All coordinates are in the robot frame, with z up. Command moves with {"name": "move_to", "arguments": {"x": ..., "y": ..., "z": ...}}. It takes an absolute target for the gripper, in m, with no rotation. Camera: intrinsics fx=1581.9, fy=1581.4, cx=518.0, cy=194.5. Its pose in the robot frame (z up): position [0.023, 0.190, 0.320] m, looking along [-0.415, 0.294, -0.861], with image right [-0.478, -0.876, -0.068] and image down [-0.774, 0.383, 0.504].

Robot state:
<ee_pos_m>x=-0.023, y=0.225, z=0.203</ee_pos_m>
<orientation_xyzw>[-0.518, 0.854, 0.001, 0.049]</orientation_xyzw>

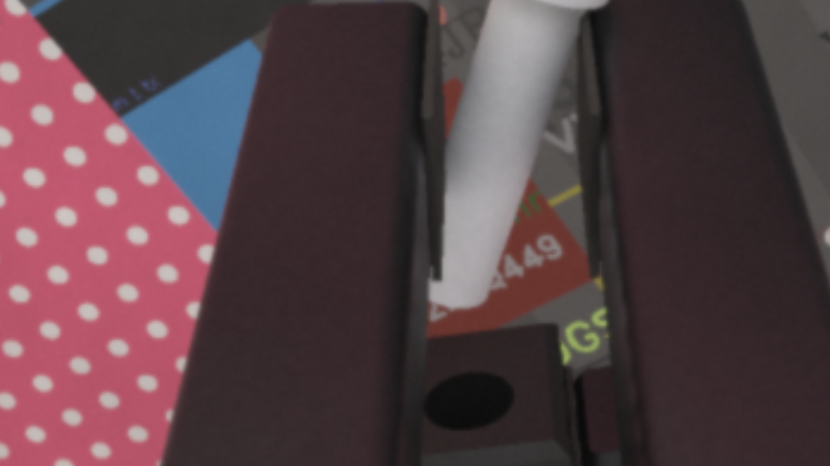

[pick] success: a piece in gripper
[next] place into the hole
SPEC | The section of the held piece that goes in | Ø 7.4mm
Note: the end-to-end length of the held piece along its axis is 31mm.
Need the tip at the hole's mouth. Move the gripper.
{"name": "move_to", "arguments": {"x": -0.035, "y": 0.230, "z": 0.203}}
